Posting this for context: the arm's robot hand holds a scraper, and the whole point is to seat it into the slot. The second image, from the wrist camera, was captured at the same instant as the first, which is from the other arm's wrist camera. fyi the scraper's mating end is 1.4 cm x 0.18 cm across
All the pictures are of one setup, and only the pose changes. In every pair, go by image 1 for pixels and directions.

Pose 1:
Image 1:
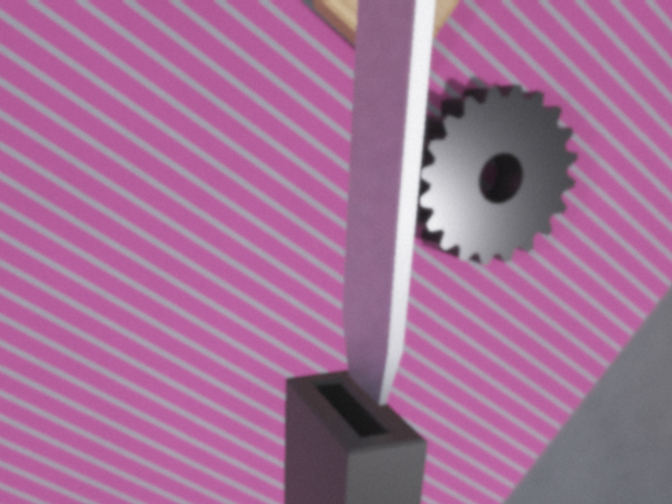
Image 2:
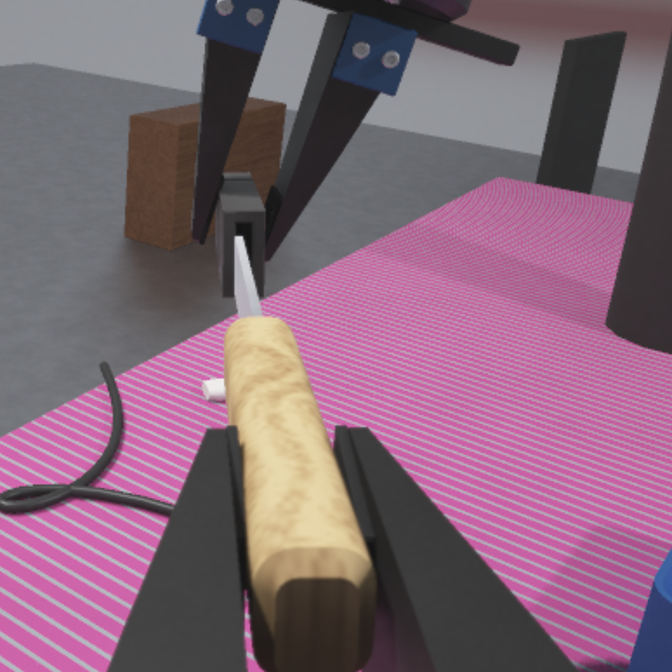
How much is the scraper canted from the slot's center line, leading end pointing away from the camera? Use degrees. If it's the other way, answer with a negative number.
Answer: 0

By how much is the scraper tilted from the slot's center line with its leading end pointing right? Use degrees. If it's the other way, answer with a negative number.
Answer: 0

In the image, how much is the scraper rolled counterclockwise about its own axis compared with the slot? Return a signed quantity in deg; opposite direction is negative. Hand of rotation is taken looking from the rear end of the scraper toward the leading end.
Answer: 0

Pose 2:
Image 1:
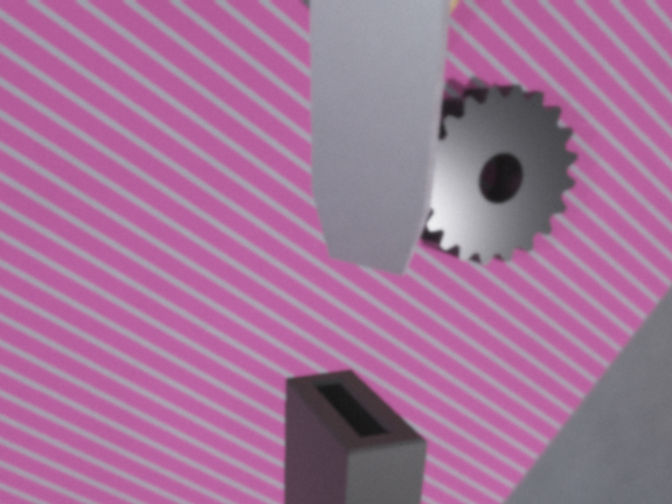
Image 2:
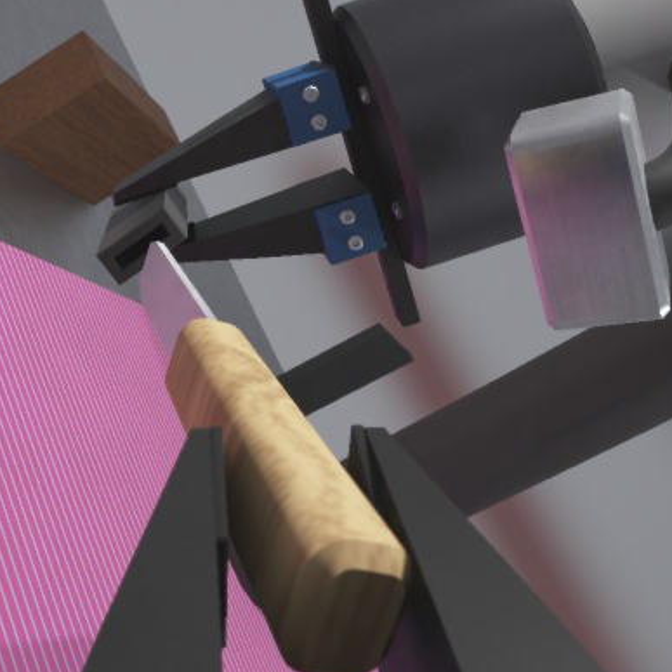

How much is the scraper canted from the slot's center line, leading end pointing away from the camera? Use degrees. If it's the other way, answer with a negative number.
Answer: 11

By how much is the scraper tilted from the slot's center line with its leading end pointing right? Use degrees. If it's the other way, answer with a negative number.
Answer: 1

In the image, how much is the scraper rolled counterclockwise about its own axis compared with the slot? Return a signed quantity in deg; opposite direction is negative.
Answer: 37

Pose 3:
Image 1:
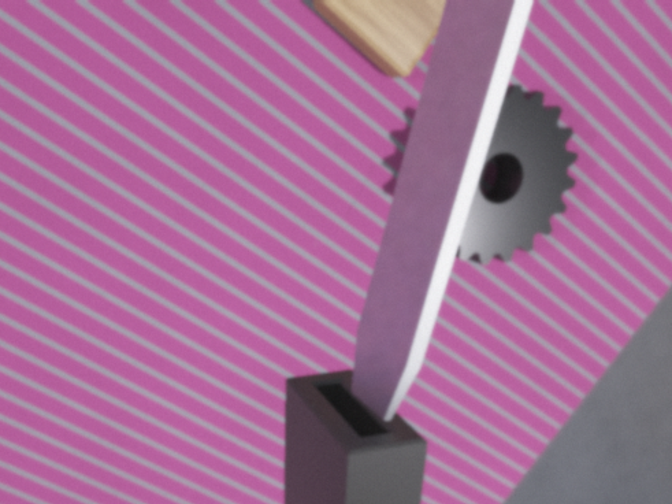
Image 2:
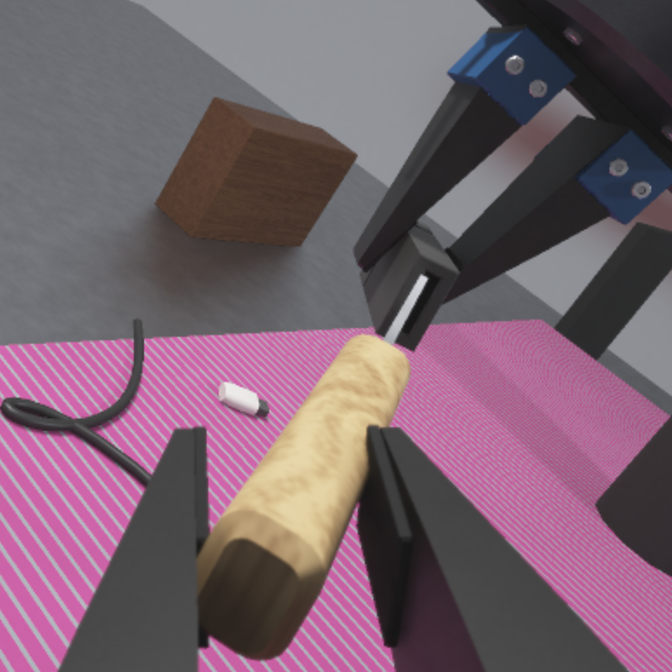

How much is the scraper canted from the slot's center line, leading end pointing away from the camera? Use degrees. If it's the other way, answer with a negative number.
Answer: -9

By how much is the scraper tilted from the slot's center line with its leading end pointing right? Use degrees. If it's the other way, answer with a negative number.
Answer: -11

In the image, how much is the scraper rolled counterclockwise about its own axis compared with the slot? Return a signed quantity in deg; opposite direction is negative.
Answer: 1

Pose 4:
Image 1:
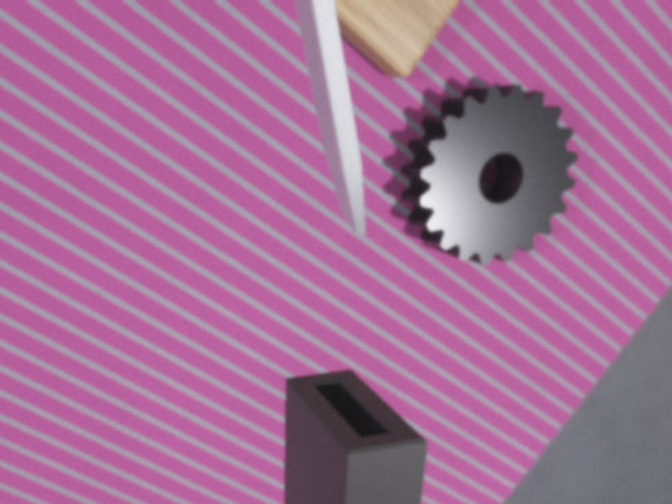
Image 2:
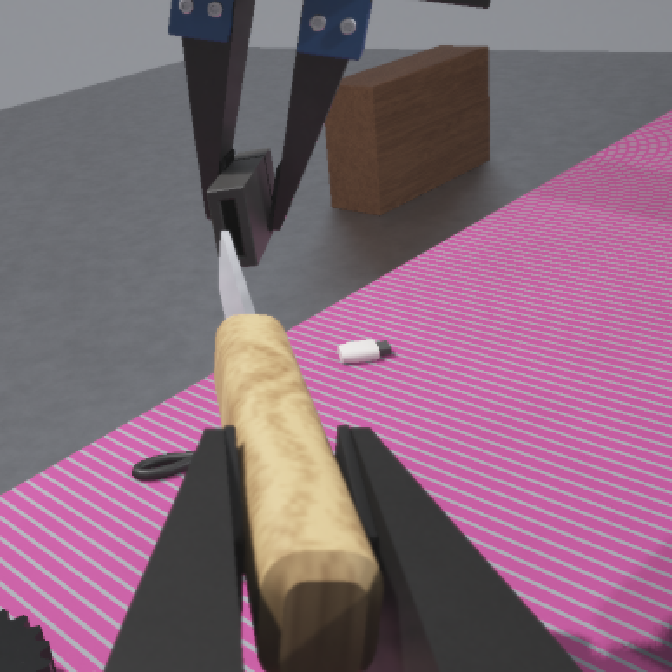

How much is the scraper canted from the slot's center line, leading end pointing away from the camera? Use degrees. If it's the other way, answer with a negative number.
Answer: 5

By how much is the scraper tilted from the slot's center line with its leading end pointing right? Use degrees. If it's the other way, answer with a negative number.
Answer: 13

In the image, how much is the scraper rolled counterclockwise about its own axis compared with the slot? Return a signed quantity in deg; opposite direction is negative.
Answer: -13

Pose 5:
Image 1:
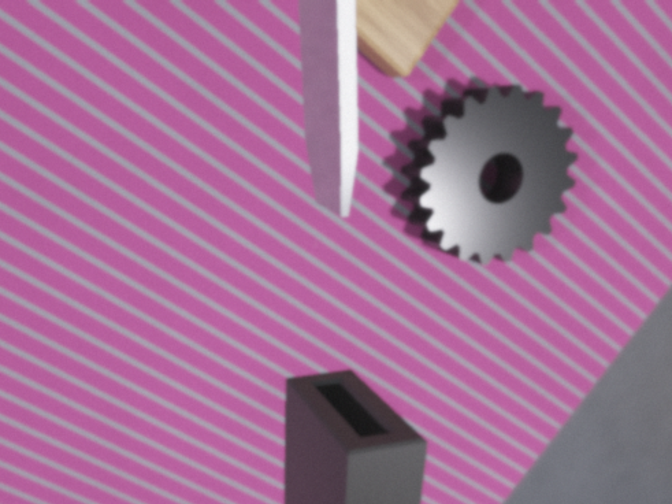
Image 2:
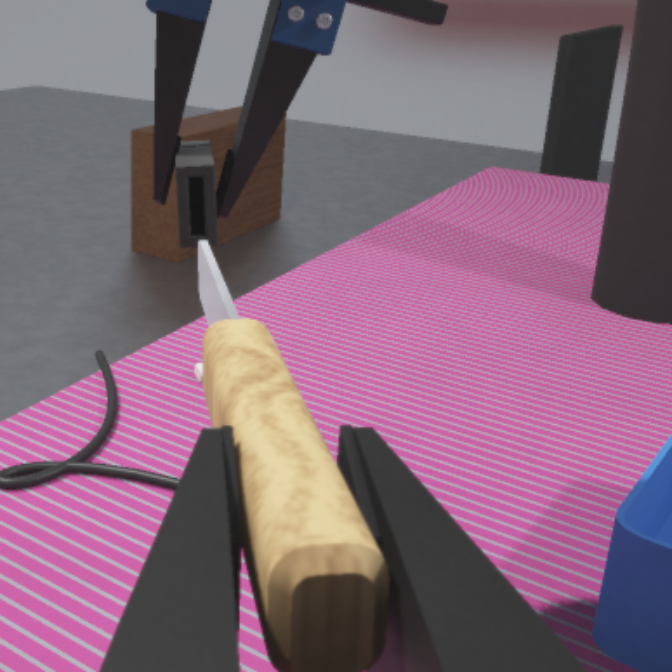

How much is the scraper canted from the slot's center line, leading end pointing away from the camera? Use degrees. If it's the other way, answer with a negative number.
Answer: 1

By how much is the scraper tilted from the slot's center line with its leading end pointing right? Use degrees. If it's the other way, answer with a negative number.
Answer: 4

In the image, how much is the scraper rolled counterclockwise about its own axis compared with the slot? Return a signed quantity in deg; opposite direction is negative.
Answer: -3
